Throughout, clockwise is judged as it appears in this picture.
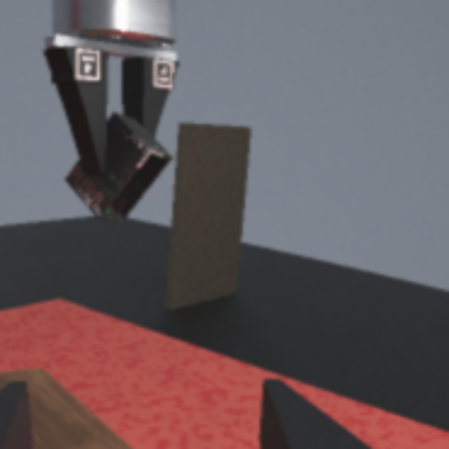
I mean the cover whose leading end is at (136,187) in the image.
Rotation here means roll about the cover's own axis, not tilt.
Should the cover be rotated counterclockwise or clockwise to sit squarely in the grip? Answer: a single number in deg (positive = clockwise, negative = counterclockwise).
-14.2
